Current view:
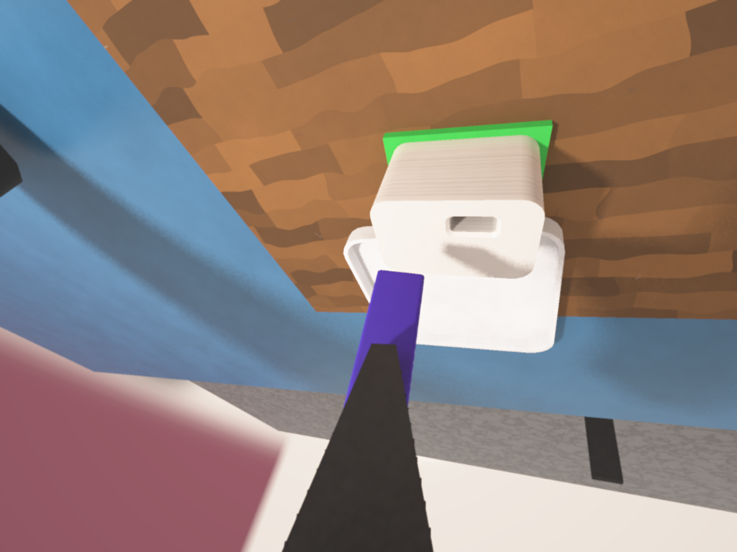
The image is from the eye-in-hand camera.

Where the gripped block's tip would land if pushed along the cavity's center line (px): (415, 222)
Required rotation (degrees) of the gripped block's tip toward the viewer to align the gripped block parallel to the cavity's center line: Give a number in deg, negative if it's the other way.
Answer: +1.6
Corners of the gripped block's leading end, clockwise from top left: (380, 269), (422, 274), (421, 283), (380, 278)
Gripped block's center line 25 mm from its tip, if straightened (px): (384, 339)
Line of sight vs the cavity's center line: 42.3°
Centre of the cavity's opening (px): (472, 226)
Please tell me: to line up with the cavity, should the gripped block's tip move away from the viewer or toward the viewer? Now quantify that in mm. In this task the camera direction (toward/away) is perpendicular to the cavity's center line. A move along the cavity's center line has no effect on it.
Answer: Toward, 2 mm
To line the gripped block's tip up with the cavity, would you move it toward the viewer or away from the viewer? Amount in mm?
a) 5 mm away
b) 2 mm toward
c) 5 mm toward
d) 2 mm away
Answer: b
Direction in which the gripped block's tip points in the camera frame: [0.20, -0.75, 0.63]
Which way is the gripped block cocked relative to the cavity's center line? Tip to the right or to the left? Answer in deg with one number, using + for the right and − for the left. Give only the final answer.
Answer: -3.4
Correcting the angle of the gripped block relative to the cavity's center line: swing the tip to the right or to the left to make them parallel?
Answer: Right
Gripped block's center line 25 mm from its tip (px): (389, 339)
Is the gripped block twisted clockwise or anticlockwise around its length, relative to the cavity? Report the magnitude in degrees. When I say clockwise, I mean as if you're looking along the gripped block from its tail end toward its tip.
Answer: Clockwise, 8.4°
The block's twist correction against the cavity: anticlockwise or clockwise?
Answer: The twist correction is anticlockwise.
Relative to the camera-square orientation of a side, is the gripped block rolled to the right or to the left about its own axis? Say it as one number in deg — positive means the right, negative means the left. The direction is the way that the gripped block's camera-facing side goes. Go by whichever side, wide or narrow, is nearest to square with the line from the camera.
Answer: -6.7
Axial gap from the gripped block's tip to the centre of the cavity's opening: 28 mm
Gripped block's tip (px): (401, 276)
